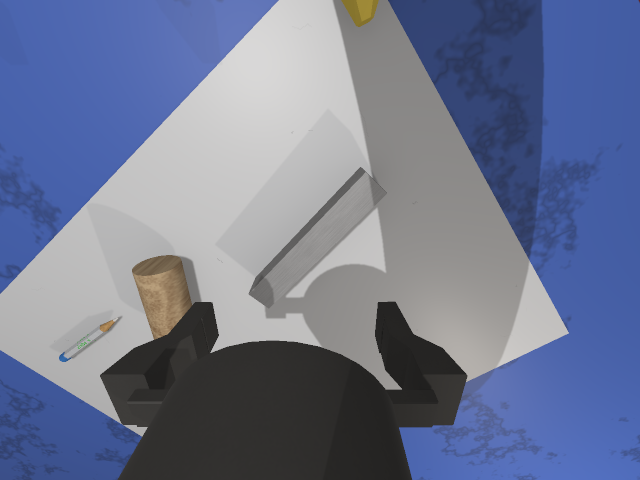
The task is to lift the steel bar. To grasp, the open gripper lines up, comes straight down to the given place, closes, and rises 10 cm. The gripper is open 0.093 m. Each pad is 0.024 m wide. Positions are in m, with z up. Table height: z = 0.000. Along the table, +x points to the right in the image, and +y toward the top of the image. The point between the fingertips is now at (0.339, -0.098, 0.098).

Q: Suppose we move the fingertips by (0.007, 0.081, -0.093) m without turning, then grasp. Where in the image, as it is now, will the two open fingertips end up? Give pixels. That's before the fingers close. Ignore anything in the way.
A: (252, 157) and (371, 156)

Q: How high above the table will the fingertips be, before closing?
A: 0.005 m

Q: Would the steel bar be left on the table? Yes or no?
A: Yes
